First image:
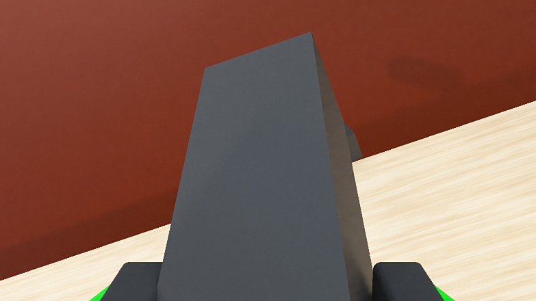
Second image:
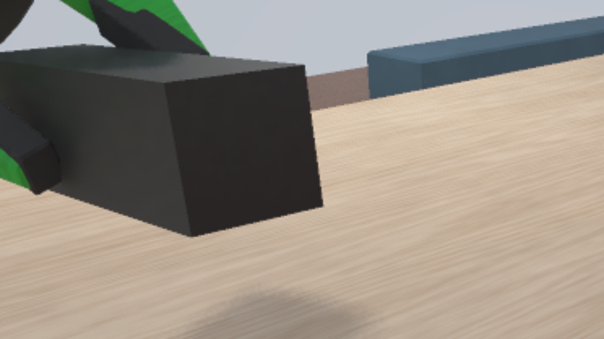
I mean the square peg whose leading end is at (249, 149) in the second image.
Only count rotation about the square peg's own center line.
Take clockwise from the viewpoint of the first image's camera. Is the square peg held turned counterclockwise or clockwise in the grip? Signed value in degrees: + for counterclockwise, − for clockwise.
21

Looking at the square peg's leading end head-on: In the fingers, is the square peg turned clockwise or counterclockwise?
Clockwise
